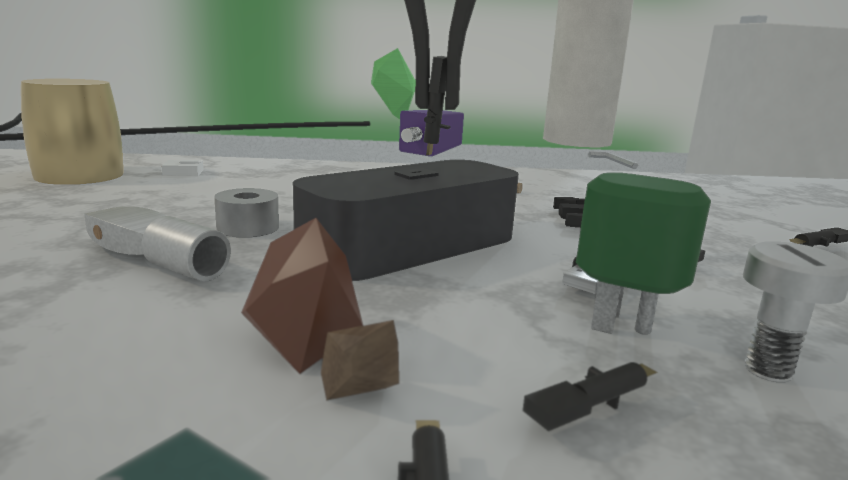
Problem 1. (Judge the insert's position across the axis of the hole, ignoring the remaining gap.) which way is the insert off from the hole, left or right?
right
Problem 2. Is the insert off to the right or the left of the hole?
It's off to the right.
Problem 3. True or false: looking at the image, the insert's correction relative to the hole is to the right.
False
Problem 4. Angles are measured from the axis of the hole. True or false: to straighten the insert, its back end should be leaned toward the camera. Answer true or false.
false
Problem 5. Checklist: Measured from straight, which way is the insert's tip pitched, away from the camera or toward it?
The tip is pitched 5° away from the camera.
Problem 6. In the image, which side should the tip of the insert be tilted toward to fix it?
Right
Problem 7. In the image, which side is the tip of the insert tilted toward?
Left
